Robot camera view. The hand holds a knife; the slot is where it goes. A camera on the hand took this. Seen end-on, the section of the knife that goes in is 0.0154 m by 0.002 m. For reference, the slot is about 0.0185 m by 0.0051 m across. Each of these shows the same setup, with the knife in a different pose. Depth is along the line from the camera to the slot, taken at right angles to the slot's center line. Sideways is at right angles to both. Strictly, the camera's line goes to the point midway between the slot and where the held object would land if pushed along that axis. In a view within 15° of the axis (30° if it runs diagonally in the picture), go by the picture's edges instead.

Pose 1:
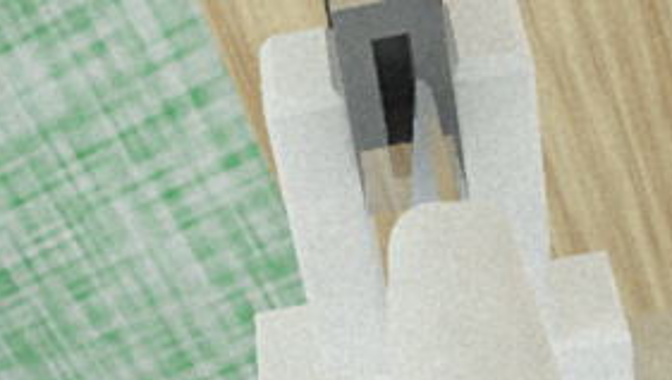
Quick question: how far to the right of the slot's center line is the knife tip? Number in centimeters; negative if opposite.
0.14
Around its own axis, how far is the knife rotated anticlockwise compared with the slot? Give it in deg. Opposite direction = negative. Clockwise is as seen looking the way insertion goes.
-11
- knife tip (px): (417, 133)

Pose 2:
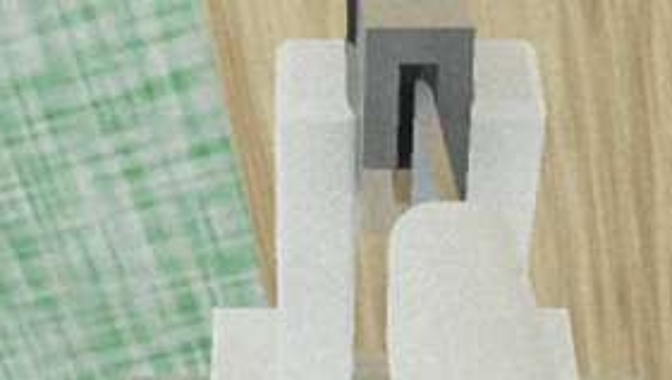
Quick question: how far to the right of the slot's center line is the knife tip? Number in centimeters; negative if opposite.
0.01
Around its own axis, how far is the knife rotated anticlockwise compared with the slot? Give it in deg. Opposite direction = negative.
0
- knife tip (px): (417, 133)

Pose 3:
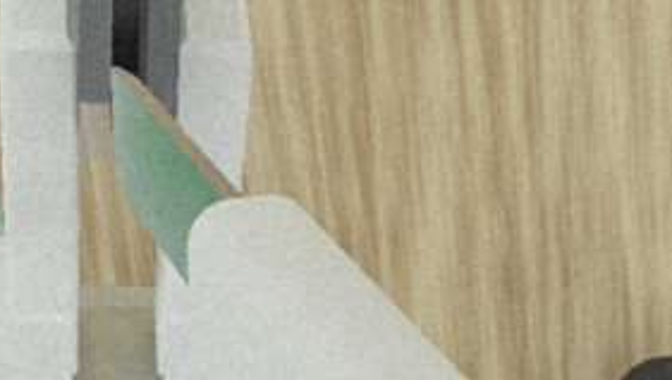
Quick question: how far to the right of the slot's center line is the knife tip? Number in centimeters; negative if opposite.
-0.23
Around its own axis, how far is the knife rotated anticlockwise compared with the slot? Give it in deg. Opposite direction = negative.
4
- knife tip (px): (117, 122)

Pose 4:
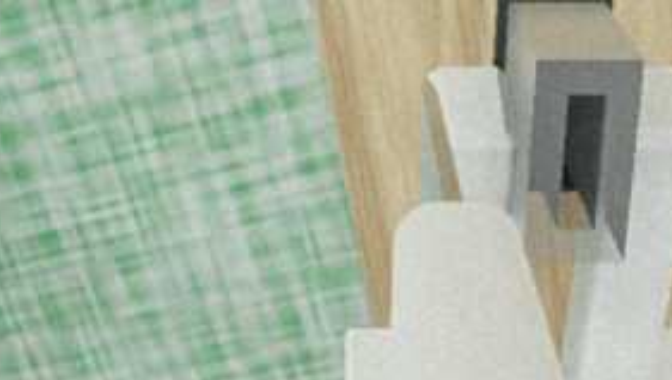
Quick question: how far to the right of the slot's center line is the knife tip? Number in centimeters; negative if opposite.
-1.80
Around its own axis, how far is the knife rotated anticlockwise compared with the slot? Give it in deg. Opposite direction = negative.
0
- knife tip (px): (423, 133)

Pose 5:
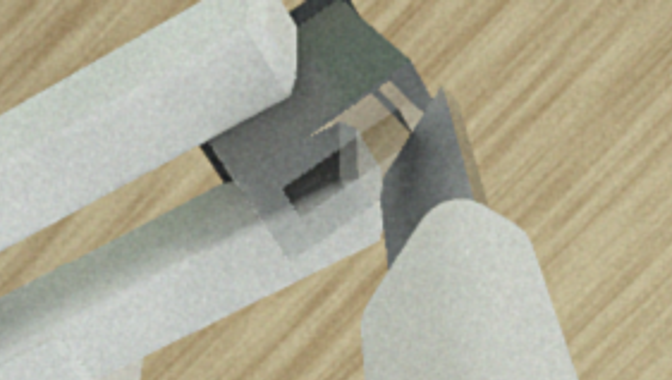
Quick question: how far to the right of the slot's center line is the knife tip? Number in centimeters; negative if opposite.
0.78
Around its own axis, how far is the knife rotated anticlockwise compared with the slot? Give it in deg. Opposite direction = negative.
28
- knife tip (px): (415, 133)

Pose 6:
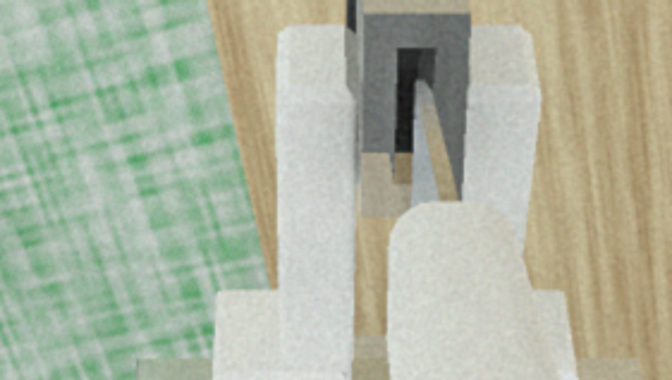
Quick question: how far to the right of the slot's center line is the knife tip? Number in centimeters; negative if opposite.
0.00
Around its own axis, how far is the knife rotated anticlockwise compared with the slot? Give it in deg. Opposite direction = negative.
0
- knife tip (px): (417, 133)

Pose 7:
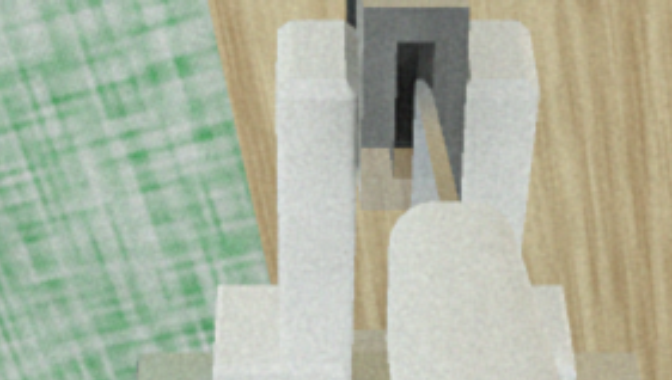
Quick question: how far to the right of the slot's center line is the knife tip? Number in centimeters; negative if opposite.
-0.01
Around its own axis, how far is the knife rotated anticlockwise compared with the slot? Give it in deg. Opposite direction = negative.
0
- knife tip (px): (417, 133)

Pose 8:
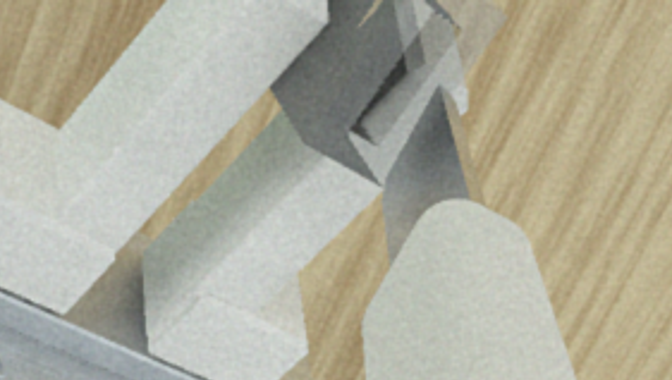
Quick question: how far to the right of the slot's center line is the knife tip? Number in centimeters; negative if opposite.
-0.31
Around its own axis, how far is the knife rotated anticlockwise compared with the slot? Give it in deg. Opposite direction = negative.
7
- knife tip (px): (414, 133)
